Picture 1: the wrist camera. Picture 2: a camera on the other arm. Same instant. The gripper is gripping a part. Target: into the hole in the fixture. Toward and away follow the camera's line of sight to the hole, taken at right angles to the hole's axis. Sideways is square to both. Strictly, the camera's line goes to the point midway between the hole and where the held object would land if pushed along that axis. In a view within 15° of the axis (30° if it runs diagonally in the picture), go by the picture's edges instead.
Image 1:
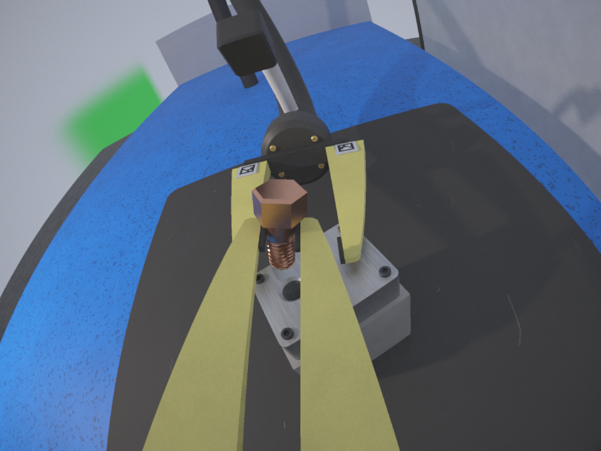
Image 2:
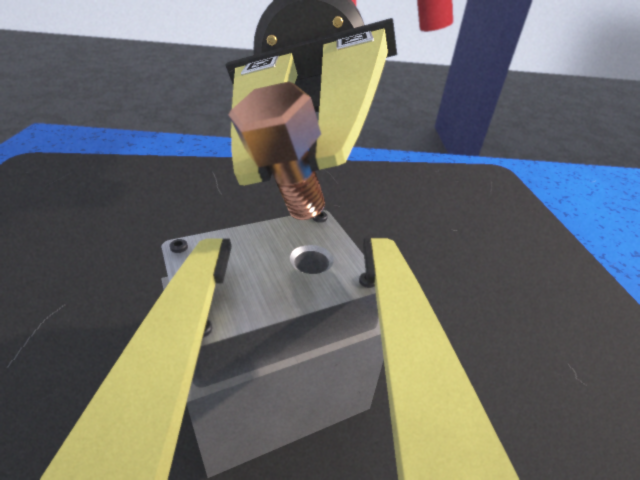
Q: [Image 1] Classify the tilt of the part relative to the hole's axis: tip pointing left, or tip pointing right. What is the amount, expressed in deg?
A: left, 21°

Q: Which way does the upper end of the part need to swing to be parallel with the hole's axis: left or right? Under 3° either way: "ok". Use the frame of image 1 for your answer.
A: left

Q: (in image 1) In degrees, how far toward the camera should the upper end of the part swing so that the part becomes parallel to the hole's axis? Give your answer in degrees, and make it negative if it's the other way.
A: 2

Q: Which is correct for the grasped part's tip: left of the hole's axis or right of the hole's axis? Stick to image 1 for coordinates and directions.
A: right

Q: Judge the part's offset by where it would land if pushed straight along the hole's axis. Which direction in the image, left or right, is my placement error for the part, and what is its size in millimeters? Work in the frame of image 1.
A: Right, 2 mm
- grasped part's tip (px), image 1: (282, 261)
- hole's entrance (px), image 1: (292, 288)
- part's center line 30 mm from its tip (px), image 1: (279, 203)
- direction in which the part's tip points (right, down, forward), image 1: [0.00, 0.83, 0.55]
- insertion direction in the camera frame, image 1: [0.31, 0.69, 0.66]
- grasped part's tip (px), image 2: (307, 207)
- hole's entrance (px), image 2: (311, 258)
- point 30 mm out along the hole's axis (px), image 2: (317, 183)
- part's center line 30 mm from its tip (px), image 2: (275, 125)
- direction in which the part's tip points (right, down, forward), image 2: [0.24, 0.64, 0.73]
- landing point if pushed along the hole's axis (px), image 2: (304, 259)
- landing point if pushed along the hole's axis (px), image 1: (297, 287)
